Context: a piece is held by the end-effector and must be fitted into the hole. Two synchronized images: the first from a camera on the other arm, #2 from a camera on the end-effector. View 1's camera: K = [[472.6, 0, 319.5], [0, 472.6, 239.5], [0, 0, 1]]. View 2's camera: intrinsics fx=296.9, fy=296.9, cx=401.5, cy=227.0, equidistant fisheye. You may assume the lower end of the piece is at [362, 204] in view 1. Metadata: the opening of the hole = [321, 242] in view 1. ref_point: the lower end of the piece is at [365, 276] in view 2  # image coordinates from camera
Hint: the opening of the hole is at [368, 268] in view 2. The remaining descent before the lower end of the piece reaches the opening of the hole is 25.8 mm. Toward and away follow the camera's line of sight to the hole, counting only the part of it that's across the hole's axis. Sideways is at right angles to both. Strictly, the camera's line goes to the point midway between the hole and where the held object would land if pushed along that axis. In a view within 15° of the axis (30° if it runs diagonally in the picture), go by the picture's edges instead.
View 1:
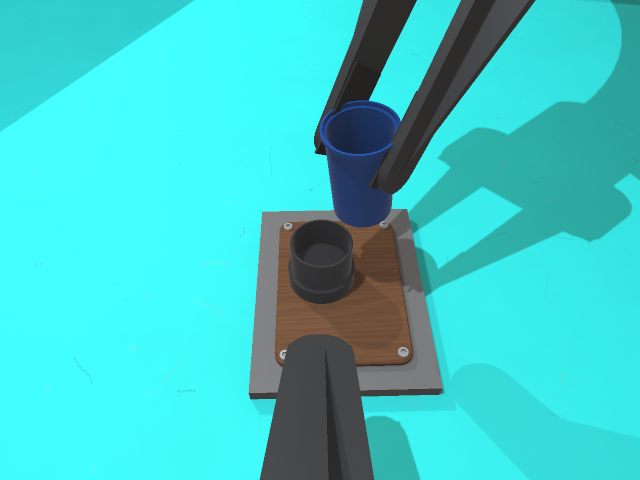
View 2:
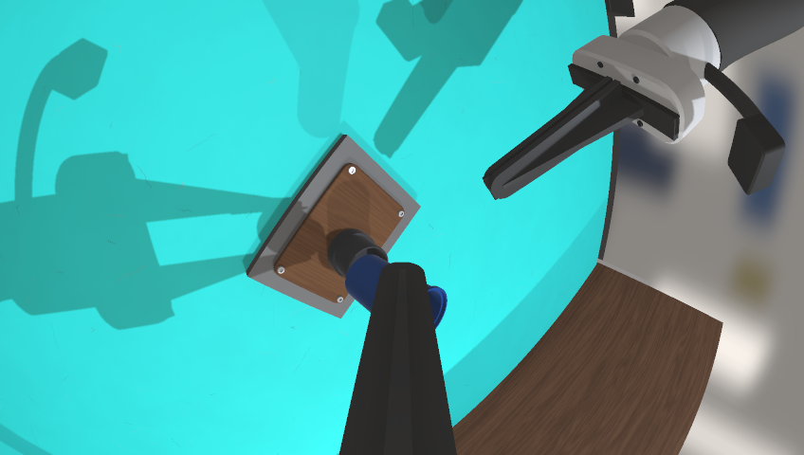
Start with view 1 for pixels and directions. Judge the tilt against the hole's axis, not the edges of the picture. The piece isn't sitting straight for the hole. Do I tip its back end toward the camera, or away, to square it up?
Away
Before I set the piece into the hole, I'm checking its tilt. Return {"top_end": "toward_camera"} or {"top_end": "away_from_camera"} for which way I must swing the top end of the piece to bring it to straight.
{"top_end": "away_from_camera"}
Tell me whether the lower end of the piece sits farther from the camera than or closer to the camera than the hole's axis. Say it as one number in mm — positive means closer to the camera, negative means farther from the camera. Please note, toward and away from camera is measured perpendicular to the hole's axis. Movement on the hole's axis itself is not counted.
-4
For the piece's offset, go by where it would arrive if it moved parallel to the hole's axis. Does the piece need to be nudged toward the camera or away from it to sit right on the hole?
Toward it
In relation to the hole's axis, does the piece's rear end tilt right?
No
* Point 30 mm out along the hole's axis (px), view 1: [321, 202]
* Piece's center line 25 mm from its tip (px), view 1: [361, 169]
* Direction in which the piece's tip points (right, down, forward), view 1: [0.09, 0.58, 0.81]
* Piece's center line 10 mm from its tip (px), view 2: [375, 283]
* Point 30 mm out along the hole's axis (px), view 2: [391, 288]
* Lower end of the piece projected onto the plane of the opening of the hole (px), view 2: [346, 259]
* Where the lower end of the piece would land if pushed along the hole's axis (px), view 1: [359, 237]
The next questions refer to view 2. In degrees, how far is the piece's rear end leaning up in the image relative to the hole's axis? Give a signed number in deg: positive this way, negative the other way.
+5
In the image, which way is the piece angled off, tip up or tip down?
Tip down
